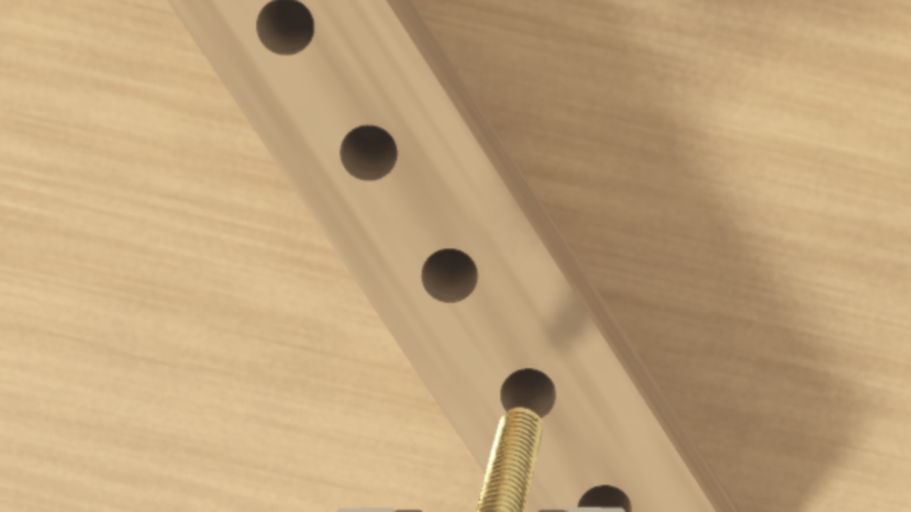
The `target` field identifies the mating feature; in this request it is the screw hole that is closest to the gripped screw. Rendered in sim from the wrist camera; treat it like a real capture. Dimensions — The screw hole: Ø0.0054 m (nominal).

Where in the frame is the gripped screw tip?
(522, 425)
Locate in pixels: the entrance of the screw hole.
(528, 394)
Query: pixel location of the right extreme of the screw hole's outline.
(556, 393)
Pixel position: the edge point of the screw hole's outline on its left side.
(500, 396)
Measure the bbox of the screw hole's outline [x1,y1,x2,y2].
[500, 368, 556, 421]
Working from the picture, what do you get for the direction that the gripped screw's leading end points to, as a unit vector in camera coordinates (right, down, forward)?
[0.15, -0.32, 0.94]
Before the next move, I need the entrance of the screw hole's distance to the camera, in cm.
15.9 cm
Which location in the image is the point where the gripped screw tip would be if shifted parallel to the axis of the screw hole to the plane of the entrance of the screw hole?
(520, 395)
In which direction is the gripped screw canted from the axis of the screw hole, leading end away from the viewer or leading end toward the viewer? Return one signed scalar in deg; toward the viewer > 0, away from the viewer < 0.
7
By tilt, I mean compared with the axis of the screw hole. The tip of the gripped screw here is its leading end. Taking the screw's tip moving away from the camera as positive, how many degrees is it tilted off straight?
-7°
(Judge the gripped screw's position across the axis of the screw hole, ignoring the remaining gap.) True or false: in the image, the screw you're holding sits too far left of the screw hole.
True
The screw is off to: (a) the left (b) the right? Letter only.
a
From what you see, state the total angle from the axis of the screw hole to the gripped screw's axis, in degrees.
12
